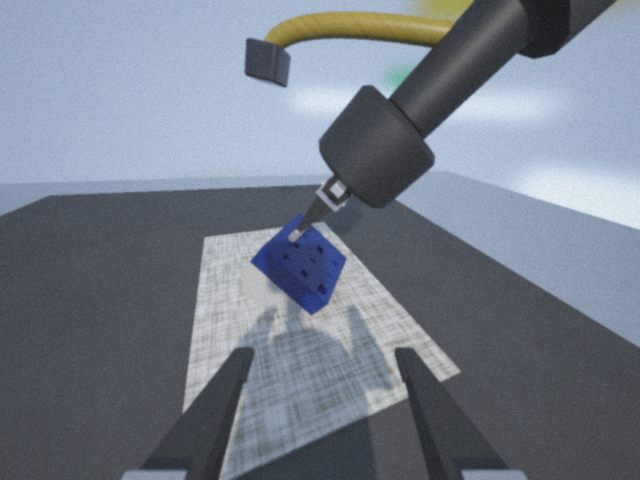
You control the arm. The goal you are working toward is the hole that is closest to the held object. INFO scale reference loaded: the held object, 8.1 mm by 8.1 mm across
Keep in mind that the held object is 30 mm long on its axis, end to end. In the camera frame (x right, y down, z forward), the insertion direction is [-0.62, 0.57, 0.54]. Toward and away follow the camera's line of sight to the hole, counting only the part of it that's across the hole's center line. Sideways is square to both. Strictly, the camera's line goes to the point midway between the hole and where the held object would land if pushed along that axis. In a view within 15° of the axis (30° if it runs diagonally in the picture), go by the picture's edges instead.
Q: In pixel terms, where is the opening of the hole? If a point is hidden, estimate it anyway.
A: (296, 245)
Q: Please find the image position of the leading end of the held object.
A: (291, 238)
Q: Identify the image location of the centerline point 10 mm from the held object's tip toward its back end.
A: (297, 233)
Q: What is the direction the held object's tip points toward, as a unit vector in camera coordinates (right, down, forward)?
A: [-0.66, 0.59, 0.46]
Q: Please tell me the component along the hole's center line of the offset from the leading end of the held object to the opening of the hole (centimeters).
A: 0.3
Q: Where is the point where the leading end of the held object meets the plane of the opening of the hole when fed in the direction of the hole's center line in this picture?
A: (290, 240)
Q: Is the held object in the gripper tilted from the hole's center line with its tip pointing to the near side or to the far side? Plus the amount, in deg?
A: Hard to tell from this view: somewhere between 16° to the near side and 16° to the far side. I'd look again from closer, or from another side.
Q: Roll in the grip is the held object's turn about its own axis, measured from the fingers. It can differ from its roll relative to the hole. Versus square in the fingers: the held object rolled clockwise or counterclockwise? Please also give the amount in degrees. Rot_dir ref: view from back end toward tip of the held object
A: Can't tell exactly from this view: somewhere between 15° clockwise and 34° counterclockwise. A closer look or another angle would help.
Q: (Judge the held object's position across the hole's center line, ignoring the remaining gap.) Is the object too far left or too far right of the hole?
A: left
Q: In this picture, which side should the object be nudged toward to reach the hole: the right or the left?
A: It should be nudged toward the right.
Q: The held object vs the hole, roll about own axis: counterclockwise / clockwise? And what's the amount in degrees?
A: Hard to tell from this view: probably between 35° clockwise and 14° counterclockwise. A closer look or another angle would help.
